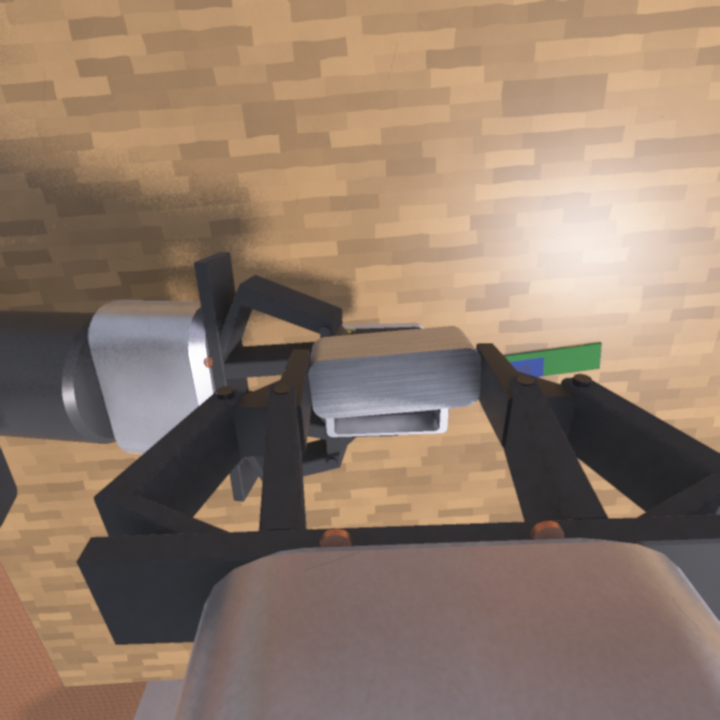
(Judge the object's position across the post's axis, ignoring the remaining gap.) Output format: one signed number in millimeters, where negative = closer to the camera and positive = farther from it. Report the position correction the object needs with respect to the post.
29.0
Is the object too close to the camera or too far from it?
Too close
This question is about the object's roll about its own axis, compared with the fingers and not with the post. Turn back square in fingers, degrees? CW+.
+3°
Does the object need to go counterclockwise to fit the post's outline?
No
